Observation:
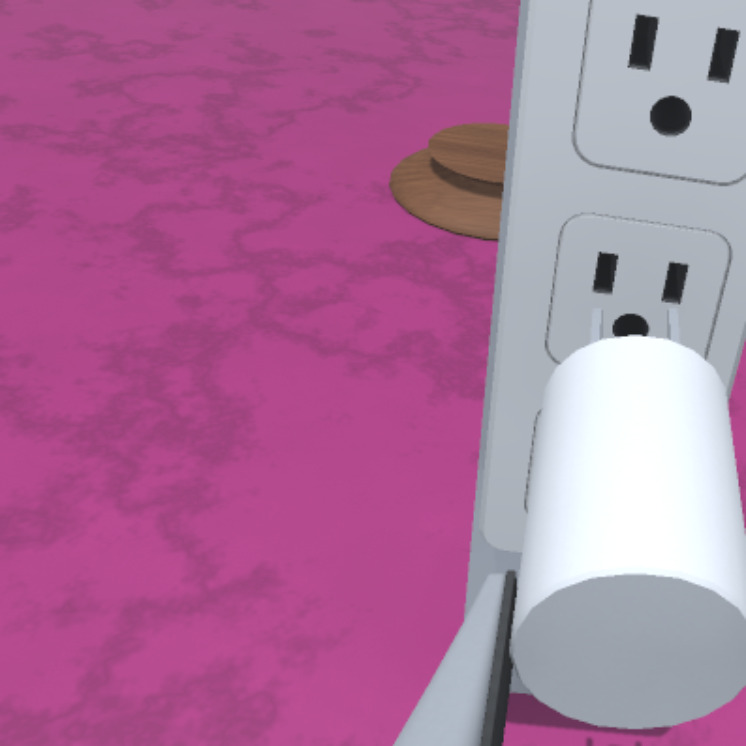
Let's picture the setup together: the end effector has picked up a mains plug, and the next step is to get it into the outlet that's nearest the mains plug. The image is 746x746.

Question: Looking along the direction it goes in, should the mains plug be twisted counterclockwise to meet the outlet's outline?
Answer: No.
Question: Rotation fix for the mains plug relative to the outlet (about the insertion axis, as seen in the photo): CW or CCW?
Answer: CW
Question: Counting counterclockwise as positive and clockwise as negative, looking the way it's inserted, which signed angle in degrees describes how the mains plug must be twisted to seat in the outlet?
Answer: -9°
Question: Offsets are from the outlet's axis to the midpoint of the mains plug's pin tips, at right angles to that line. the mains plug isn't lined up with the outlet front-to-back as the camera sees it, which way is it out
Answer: back, away from the camera
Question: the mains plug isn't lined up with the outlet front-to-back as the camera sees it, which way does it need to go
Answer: forward, toward the camera
